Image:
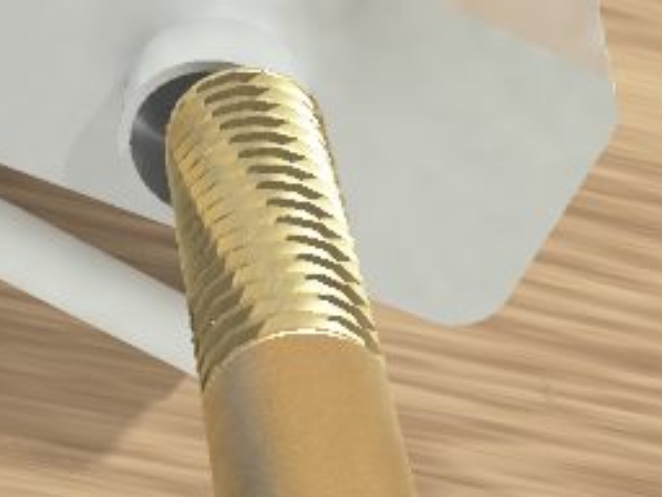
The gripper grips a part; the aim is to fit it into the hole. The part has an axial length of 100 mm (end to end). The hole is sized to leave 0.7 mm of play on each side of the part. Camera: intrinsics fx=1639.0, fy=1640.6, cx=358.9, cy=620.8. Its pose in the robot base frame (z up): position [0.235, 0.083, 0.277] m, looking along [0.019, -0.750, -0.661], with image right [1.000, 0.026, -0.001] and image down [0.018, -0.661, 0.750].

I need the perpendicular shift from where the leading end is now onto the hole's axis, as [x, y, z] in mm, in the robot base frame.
[-4.0, -4.3, 0.0]
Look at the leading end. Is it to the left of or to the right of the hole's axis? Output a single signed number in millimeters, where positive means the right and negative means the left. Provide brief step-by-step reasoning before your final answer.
Leading end at [244, 136], hole at [215, 148]
Gap along the axis ≈ 3.9 mm
Pushed straight in, it lands at [245, 118]
Its miss has a component of 27.8 px to the right
Scale that way ≈ 8.07 px/mm
Offset = 27.8 / 8.07 = 3.4 mm
So: +3.4
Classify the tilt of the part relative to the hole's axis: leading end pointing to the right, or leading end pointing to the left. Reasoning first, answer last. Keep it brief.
Leading end at [244, 136]
50 mm back along its center line: [298, 410]
If it were straight, that would be at [221, 408]
The difference has a component of 76.9 px to the right
At about 9.8 px/mm, that's 76.9 / 9.8 = 7.8 mm
Its tail end leans asin(7.8 / 50) = 9° that way, so its leading end points to the left
So: Left
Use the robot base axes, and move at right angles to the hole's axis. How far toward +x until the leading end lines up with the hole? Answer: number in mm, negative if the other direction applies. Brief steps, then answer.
Move to the right ≈ -3.4 mm, along [0.99, -0.12, 0.00]
Move away from the viewer ≈ 4.7 mm, along [-0.12, -0.99, 0.00]
x: -3.4 × 0.99 + 4.7 × -0.12 = -3.9 mm
So: -3.9
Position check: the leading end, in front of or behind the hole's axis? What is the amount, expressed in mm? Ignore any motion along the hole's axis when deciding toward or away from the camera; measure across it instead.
4.7 mm in front
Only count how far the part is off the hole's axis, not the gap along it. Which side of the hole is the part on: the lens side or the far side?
the lens side
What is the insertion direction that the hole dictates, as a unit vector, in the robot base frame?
[0.00, 0.00, -1.00]
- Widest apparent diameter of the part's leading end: 148 px
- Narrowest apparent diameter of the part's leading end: 129 px
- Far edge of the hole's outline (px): [208, 219]
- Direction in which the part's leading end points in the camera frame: [-0.16, -0.75, 0.64]
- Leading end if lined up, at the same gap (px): [213, 166]
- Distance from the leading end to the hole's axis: 5.9 mm
